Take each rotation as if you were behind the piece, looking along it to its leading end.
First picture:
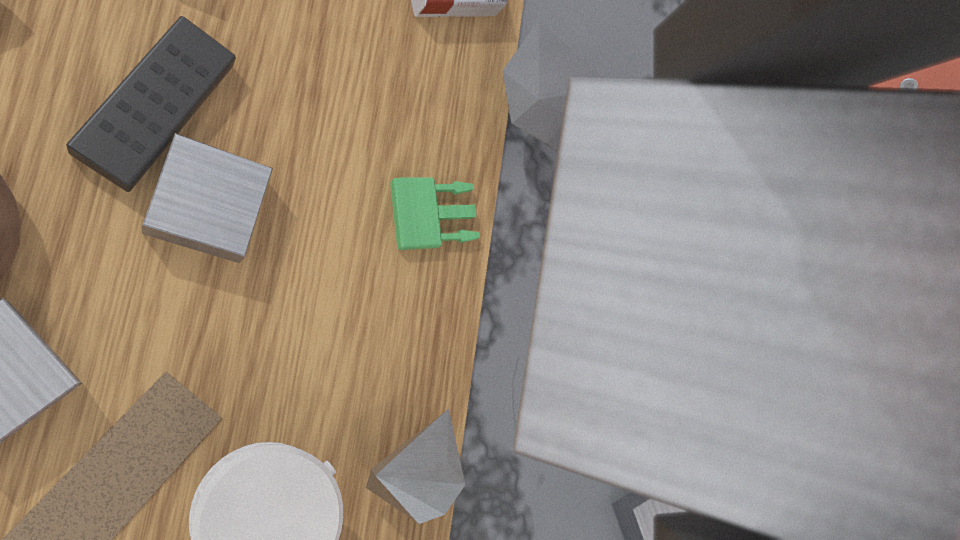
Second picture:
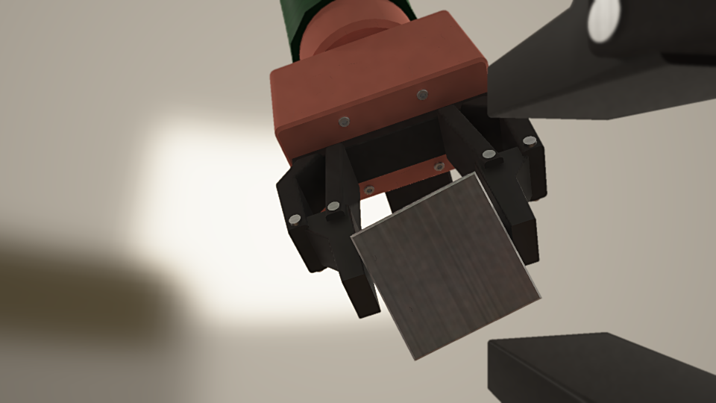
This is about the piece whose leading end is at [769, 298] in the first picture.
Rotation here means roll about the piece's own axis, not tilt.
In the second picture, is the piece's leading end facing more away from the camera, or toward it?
Toward

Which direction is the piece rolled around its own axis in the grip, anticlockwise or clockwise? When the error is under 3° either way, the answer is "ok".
Clockwise
